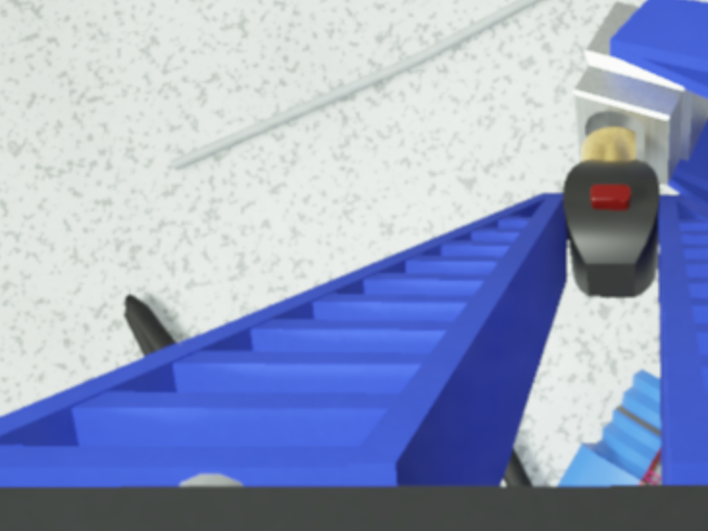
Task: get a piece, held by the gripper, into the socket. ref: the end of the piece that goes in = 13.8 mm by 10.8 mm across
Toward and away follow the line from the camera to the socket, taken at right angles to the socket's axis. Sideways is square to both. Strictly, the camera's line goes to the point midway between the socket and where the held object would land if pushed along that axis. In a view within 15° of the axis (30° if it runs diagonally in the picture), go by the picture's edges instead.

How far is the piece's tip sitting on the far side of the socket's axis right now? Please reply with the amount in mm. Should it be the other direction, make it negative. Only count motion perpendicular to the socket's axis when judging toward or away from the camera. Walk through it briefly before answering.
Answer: Tip at (616, 150), socket at (621, 141)
Gap along the axis ≈ 2.6 mm
Pushed straight in, it lands at (621, 141)
Its miss has a component of 0.1 px toward the camera
Scale that way ≈ 3.23 px/mm
Offset = 0.1 / 3.23 = 0.0 mm
So: 0.0

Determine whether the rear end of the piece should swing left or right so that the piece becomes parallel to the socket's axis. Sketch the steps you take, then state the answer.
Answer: Tip at (616, 150)
30 mm back along its center line: (611, 274)
If it were straight, that would be at (555, 264)
The difference has a component of 53.9 px right
At about 5.61 px/mm, that's 53.9 / 5.61 = 9.6 mm
Its rear end leans asin(9.6 / 30) = 19° that way, so its tip points left
So: left

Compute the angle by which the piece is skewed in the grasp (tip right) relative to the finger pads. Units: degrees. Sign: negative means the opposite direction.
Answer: 0

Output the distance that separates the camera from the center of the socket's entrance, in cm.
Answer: 17.9 cm
